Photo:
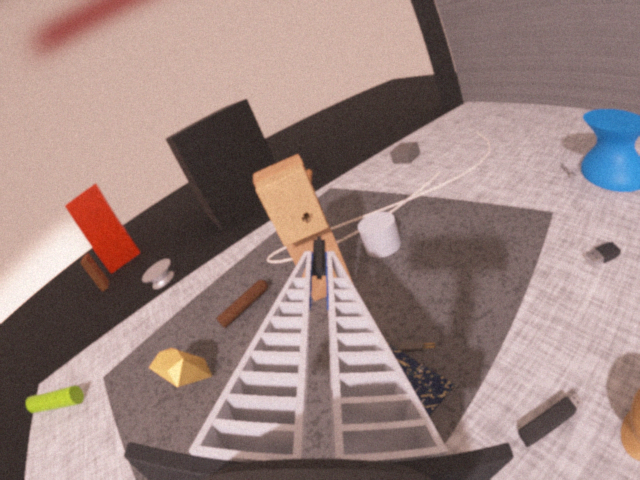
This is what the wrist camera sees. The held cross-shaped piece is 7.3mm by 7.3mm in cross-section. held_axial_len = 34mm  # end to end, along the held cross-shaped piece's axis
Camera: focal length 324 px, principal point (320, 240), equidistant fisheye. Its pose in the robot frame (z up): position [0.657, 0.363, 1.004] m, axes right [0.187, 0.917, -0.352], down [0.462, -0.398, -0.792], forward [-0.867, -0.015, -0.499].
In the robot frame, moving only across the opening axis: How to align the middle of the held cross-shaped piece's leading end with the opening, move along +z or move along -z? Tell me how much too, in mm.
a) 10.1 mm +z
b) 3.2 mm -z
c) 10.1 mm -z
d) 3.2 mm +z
d

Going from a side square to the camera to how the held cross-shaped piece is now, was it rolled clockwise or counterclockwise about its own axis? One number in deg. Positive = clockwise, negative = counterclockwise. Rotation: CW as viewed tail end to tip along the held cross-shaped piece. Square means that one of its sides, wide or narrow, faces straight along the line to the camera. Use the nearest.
-0.3

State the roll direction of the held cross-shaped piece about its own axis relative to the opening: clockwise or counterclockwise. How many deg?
20.9° clockwise

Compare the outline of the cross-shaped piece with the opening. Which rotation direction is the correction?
Counterclockwise

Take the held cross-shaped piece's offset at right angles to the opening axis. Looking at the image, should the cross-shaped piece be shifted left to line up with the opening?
Yes

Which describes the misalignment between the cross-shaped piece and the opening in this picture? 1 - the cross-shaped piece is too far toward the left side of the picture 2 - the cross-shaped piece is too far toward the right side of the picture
2

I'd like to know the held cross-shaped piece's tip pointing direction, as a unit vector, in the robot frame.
[-0.98, 0.18, -0.06]

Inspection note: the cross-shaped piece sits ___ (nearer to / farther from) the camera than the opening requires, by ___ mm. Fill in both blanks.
Farther from, 3.1 mm

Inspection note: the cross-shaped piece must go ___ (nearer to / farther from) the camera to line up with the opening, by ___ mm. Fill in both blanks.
Nearer to, 3.1 mm

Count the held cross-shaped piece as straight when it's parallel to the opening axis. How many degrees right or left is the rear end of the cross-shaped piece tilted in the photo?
10.4° left.

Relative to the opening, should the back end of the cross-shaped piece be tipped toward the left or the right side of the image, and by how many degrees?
Toward the right side, 10.4 degrees
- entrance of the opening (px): (307, 217)
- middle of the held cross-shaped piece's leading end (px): (319, 241)
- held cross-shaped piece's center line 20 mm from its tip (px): (319, 259)
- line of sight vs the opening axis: 25.5°
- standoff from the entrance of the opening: 31.1 mm
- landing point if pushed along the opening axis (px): (311, 220)
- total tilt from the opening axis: 10.8°
